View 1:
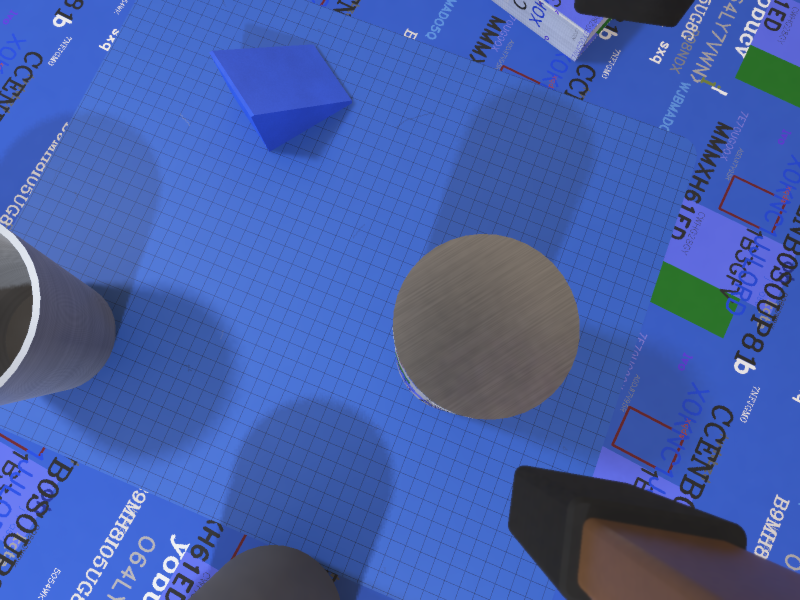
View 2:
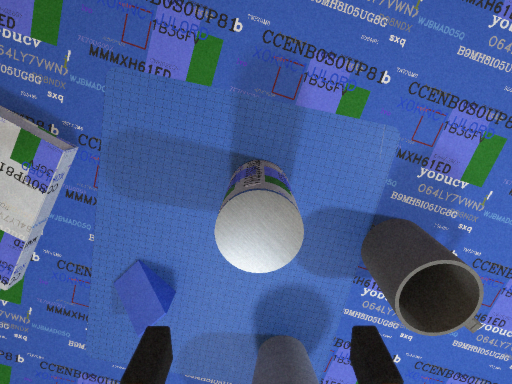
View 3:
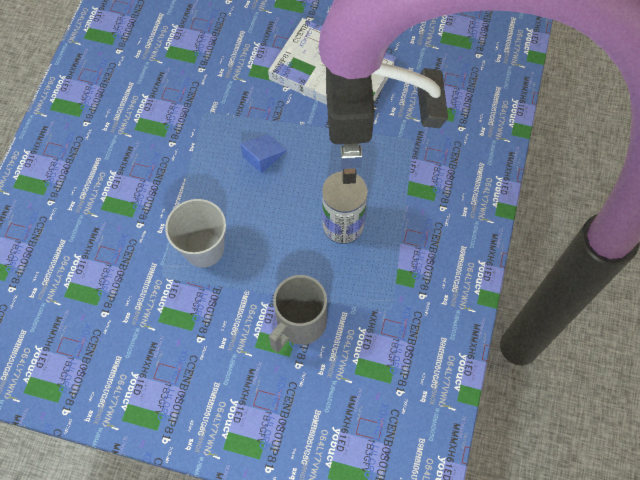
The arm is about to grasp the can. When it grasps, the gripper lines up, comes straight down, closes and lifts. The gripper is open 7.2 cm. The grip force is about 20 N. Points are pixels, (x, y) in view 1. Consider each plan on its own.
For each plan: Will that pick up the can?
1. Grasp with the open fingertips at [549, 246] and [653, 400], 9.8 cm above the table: No
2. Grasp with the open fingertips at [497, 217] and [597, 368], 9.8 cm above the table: No
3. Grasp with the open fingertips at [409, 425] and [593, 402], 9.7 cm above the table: No
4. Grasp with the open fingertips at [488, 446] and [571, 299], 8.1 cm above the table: No
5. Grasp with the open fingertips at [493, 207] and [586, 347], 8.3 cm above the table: No
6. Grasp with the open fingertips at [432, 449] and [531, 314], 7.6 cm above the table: No
